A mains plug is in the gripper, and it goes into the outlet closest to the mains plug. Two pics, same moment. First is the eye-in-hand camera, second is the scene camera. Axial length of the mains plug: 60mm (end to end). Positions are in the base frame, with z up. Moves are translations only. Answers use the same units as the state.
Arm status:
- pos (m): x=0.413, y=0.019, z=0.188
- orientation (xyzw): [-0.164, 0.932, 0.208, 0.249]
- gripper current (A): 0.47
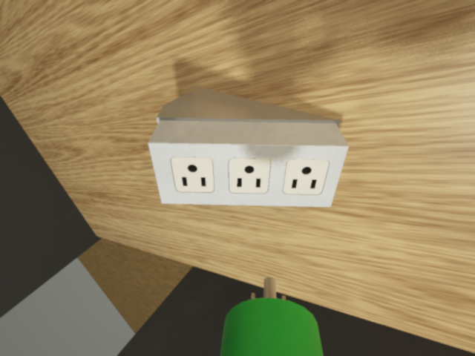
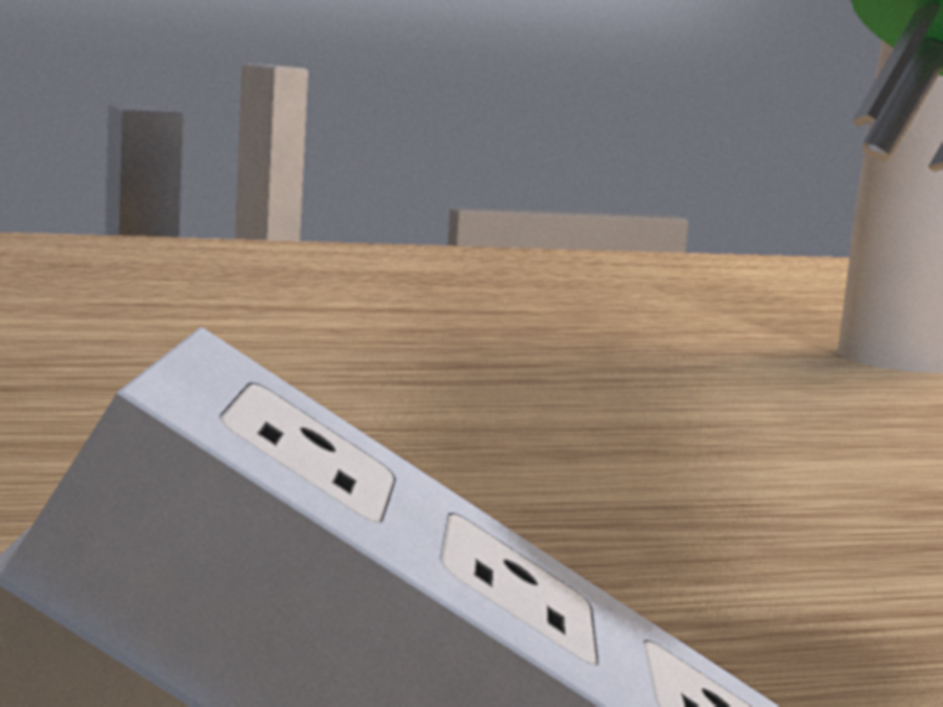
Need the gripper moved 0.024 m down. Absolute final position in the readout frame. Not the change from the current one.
x=0.413, y=0.019, z=0.164
